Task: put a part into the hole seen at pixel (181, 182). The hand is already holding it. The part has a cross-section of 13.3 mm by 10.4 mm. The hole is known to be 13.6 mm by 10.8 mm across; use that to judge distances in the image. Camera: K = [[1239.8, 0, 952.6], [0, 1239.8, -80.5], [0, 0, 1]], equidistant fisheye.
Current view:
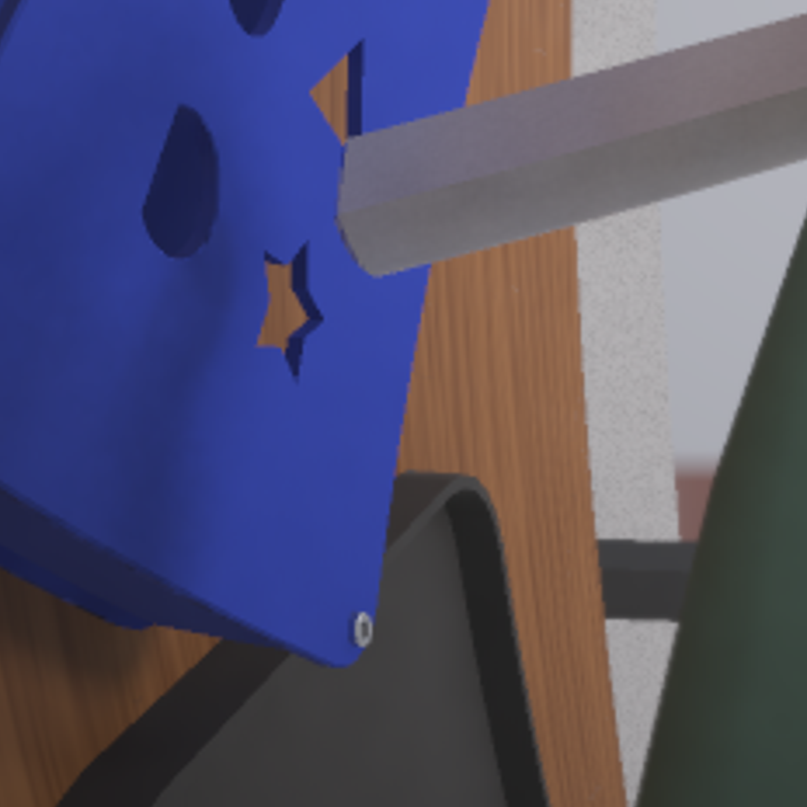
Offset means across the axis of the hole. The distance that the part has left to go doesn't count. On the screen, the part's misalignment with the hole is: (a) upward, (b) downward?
(b) downward
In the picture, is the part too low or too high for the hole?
It's too low in the picture.
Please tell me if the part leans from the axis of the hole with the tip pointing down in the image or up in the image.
Down
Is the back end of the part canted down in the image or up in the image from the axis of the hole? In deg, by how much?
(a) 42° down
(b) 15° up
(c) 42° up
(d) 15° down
b
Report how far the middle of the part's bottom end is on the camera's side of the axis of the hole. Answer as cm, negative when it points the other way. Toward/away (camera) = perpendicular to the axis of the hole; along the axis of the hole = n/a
-0.84
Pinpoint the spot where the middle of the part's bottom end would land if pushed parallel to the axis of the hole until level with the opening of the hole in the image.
[228, 202]
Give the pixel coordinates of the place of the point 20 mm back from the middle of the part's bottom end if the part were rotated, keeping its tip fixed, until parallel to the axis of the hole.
[554, 212]
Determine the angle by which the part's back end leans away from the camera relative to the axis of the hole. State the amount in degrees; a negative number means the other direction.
8
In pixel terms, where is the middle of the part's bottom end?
[350, 208]
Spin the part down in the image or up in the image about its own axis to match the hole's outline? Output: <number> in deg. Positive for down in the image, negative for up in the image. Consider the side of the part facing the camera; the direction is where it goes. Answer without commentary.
17
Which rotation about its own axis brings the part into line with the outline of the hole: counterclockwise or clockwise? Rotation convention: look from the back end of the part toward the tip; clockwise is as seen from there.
Counterclockwise
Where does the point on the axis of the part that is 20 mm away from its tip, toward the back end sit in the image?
[553, 154]
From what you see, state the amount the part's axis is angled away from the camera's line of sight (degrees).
73
